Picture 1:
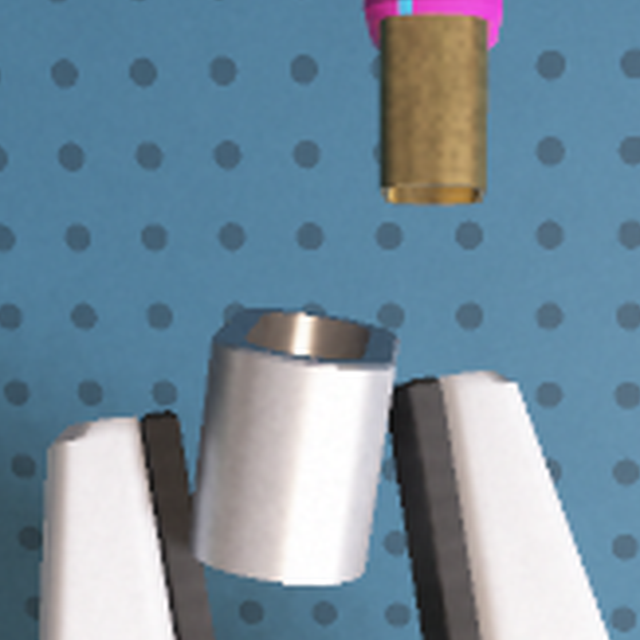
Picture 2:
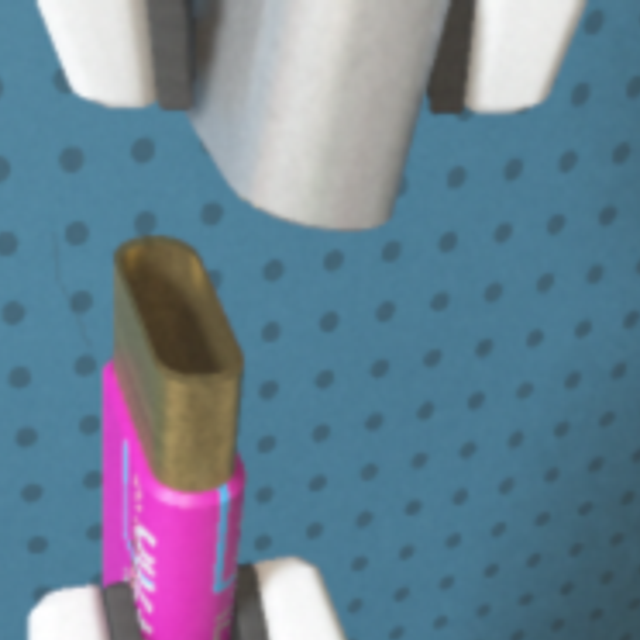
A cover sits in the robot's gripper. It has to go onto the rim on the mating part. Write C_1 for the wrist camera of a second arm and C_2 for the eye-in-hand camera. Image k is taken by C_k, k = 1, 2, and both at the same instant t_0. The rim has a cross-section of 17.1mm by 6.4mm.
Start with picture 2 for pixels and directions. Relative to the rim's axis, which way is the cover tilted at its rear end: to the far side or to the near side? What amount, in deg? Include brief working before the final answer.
If it were straight, the cover would be seen about 60° from end-on
It's seen about 70° from end-on
Its rear end leans 70 - 60 = 10° to the far side, so its leading end points to the near side
Final answer: Far side, 10°
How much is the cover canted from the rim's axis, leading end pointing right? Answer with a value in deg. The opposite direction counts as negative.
-6
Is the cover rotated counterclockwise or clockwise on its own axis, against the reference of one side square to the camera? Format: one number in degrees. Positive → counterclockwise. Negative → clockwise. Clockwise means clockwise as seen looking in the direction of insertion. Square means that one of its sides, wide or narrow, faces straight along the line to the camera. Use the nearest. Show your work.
Across its leading end, its midline runs from [202, 146] to [359, 163]
Square to the camera, that would run from [199, 132] to [364, 177]
So it's rolled about 23° counterclockwise
Final answer: 23
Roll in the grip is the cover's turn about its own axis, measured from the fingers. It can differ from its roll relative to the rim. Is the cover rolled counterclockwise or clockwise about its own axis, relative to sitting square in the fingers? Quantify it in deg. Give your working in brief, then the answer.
Across its leading end, its midline runs from [202, 146] to [359, 163]
Square in the fingers, that would run from [199, 134] to [364, 175]
So it's rolled about 19° counterclockwise
Final answer: Counterclockwise, 19°
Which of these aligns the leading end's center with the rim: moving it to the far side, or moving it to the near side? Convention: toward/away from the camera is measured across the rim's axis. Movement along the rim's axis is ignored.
Near side
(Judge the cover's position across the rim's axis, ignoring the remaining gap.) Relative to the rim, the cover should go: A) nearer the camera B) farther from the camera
A
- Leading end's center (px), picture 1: [311, 334]
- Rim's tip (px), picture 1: [433, 196]
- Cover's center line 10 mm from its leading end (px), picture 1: [291, 479]
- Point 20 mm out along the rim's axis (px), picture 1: [433, 509]
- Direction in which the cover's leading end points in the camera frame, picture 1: [0.16, -0.94, -0.29]
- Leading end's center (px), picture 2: [282, 155]
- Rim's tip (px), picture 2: [177, 307]
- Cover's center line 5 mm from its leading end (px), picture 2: [298, 79]
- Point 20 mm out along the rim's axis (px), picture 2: [190, 17]
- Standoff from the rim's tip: 8.7 mm
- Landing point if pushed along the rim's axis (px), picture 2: [271, 267]
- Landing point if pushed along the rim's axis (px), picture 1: [309, 200]
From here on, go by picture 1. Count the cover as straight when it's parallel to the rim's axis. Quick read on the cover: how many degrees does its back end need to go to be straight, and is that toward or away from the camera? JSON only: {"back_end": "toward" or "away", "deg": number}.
{"back_end": "toward", "deg": 7}
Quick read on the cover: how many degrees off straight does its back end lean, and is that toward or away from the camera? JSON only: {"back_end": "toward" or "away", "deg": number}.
{"back_end": "away", "deg": 7}
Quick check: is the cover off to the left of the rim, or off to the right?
It's off to the left.
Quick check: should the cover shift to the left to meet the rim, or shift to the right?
It should shift to the right.
